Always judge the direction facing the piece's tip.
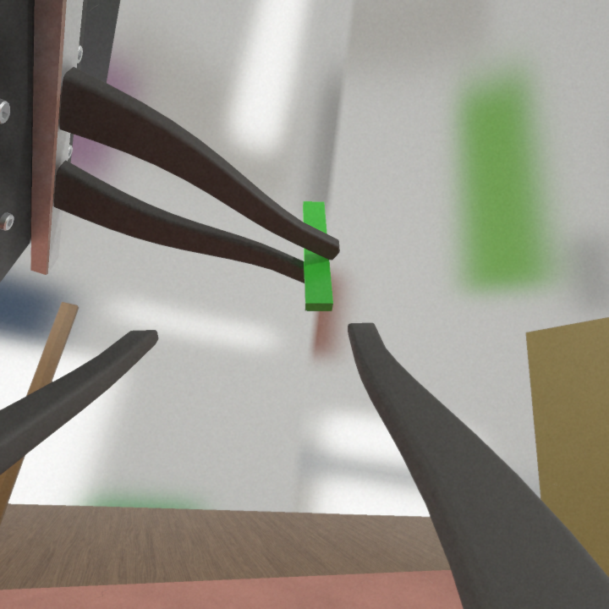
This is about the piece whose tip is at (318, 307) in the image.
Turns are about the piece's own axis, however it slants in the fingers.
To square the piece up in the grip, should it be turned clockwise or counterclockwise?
Clockwise
